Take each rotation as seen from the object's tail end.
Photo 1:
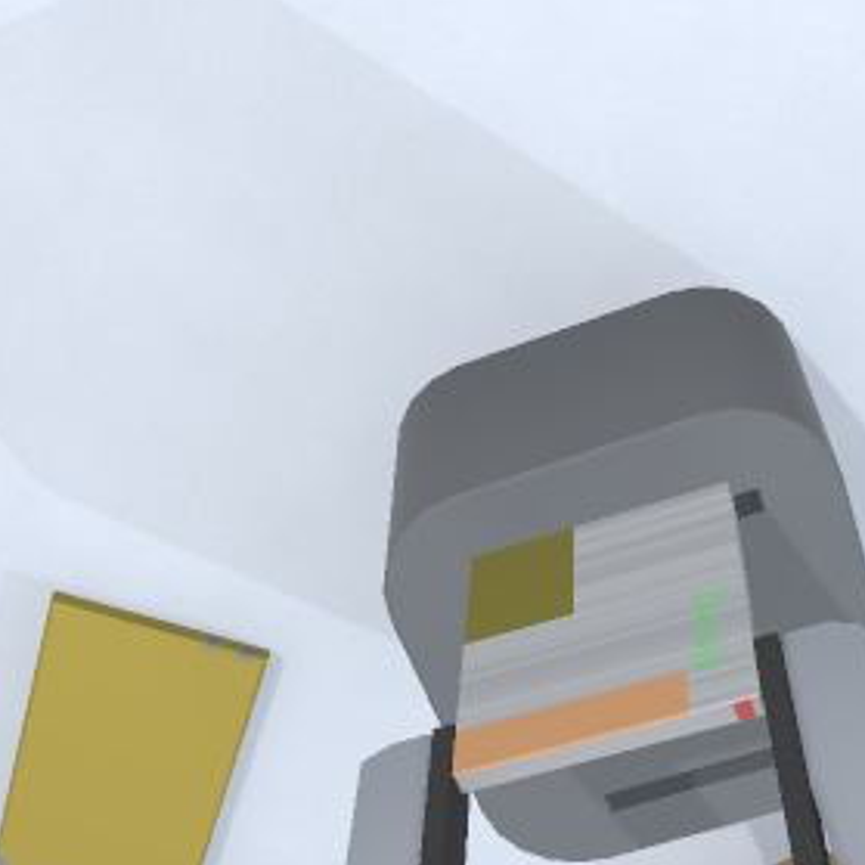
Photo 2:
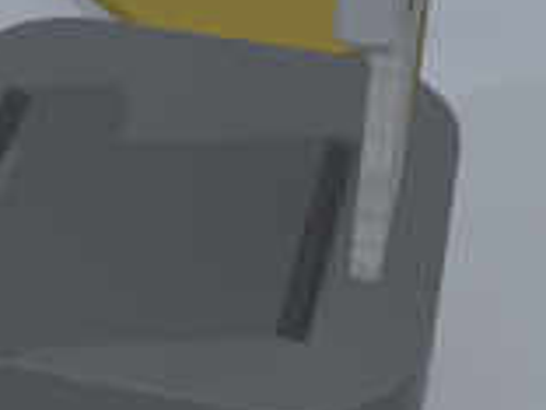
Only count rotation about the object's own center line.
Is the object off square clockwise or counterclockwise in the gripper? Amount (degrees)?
0.0 deg
